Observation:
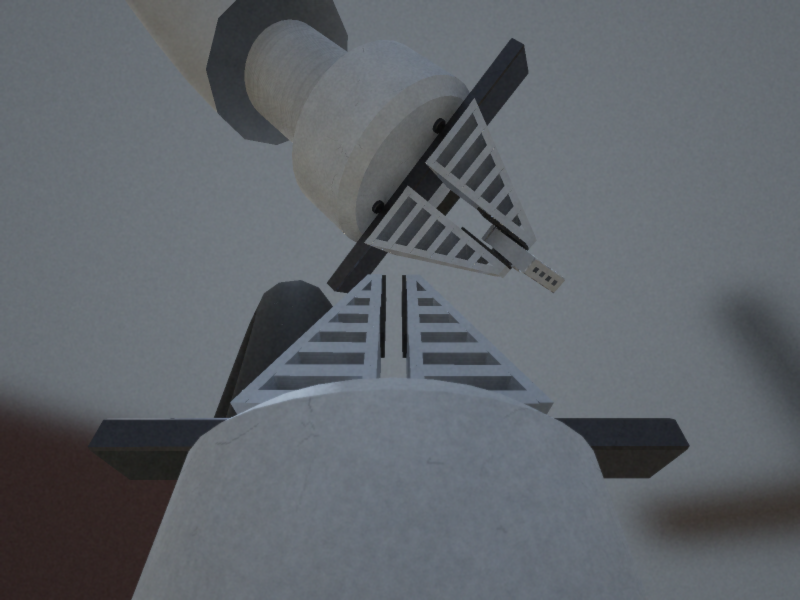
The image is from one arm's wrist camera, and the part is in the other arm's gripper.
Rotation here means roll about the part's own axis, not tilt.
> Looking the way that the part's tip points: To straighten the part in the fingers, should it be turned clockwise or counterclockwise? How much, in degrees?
counterclockwise, 5°
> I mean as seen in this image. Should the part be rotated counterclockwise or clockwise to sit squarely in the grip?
clockwise
